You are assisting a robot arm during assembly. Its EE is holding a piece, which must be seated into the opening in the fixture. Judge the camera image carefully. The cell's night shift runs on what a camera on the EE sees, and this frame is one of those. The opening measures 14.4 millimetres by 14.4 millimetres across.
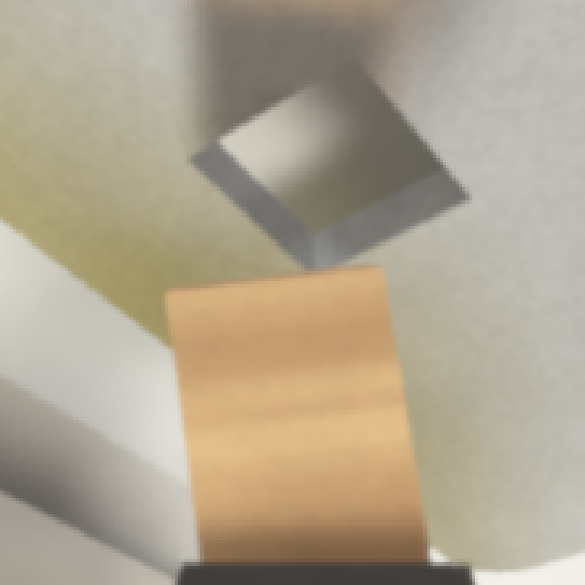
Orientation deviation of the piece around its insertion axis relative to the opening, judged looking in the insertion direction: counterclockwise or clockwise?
clockwise
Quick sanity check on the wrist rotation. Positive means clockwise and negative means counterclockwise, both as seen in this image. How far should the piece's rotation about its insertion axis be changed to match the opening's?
-36°
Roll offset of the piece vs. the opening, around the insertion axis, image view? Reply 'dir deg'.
cw 36
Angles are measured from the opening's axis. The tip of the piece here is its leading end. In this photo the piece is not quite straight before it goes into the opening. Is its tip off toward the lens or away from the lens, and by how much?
Toward the lens, 10°
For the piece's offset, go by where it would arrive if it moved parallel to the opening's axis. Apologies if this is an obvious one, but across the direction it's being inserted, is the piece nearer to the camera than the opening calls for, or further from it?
further
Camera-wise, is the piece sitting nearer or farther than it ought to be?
farther
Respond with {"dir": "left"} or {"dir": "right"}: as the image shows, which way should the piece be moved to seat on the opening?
{"dir": "right"}
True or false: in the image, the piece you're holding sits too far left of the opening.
True
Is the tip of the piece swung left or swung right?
It's swung left.
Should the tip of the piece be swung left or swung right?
It should be swung right.
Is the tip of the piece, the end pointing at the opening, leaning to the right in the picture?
No
